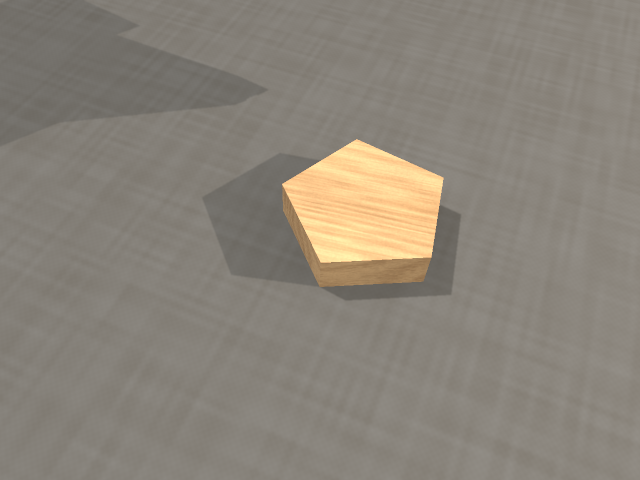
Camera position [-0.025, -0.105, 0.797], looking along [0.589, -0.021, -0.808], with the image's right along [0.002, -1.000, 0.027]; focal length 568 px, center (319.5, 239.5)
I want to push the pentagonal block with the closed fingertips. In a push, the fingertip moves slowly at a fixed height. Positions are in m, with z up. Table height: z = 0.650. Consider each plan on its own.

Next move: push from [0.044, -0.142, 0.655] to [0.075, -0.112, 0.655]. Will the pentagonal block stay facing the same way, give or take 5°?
No.

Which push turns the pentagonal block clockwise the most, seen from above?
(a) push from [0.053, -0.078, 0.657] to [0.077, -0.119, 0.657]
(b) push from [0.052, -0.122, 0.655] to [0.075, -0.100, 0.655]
(b)

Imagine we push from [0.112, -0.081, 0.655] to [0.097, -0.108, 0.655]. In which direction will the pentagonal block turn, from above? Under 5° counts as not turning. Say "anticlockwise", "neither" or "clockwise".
neither

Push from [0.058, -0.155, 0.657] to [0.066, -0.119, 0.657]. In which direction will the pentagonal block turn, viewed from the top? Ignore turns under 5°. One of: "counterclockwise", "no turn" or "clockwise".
clockwise

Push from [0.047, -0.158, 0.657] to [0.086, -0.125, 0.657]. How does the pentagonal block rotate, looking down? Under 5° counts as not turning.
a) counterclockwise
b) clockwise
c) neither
c

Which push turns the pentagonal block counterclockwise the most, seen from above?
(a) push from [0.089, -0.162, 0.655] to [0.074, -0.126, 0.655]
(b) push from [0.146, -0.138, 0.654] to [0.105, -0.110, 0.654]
(b)
